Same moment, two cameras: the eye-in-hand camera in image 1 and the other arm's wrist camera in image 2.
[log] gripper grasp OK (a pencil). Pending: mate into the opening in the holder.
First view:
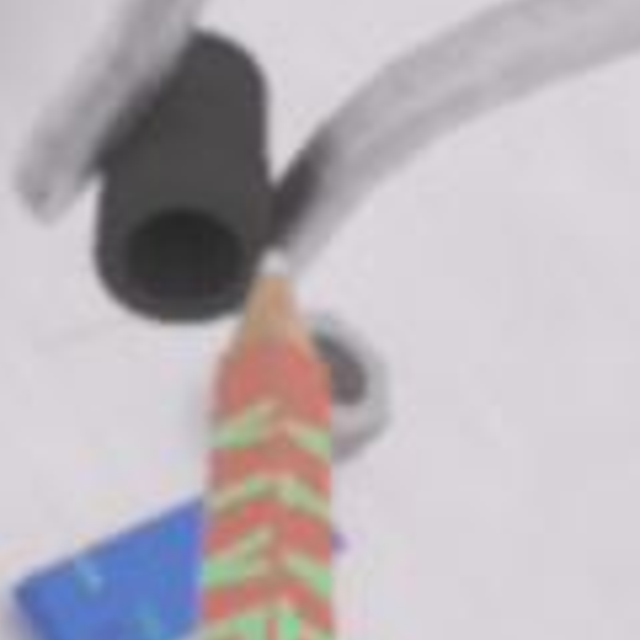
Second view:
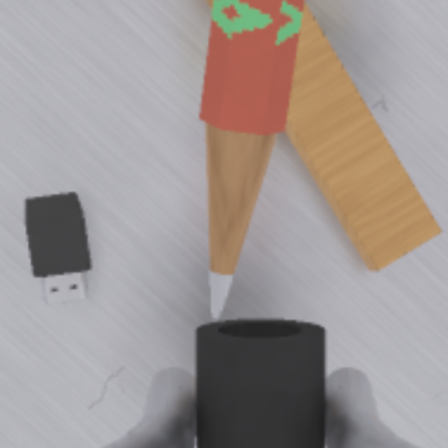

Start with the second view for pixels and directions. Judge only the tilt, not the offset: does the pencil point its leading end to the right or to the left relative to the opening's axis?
left

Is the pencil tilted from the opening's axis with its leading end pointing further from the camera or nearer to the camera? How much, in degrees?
further, 9°

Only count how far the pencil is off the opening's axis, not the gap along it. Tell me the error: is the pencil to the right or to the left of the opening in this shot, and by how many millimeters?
To the left, 5.1 millimeters

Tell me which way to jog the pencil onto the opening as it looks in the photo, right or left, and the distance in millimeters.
Right, 5.1 millimeters

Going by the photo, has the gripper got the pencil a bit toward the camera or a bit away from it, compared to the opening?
A bit toward the camera, 5.8 mm.

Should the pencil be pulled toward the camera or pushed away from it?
pushed
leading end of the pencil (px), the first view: [273, 254]
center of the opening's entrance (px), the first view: [182, 256]
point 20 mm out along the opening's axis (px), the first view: [178, 421]
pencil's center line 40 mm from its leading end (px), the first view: [265, 536]
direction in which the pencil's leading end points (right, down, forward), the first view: [0.00, -0.37, 0.93]
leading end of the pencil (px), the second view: [215, 317]
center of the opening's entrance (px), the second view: [260, 329]
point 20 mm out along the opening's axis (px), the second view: [260, 154]
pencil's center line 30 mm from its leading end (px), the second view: [253, 44]
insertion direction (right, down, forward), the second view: [0.00, 0.98, 0.20]
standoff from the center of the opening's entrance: 2.5 mm
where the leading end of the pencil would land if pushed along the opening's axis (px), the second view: [215, 339]
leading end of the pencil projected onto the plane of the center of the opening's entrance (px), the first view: [272, 235]
